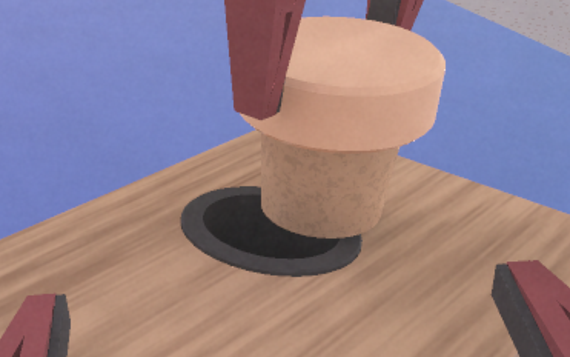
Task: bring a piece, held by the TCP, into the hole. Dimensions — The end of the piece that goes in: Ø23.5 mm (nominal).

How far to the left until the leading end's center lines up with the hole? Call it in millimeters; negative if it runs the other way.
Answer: +7.9

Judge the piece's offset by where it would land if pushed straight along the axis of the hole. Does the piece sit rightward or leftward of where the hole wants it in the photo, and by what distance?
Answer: Rightward, 7.9 mm

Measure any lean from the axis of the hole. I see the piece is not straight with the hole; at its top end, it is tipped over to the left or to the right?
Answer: It is tipped to the left.

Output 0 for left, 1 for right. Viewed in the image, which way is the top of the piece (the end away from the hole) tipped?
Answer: 0

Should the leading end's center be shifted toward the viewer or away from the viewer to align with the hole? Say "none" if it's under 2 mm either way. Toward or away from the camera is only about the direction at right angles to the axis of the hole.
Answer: Toward

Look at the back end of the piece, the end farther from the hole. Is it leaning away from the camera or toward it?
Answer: Toward it

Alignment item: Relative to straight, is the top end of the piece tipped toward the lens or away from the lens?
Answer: The top end is tipped 5° toward the lens.

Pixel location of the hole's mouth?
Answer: (271, 224)

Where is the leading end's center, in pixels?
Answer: (320, 206)

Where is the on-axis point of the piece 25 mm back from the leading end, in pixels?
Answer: (337, 76)

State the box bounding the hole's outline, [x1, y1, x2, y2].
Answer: [202, 194, 339, 258]

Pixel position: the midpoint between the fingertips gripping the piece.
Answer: (321, 86)

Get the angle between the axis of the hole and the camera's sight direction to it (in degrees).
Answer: 63 degrees

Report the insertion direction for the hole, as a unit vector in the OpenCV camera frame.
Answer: [-0.07, 0.87, 0.50]

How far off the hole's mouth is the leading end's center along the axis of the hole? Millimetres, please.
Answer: 1.2 mm

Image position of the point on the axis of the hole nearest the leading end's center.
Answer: (272, 218)

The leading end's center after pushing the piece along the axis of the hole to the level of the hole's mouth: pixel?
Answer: (319, 212)
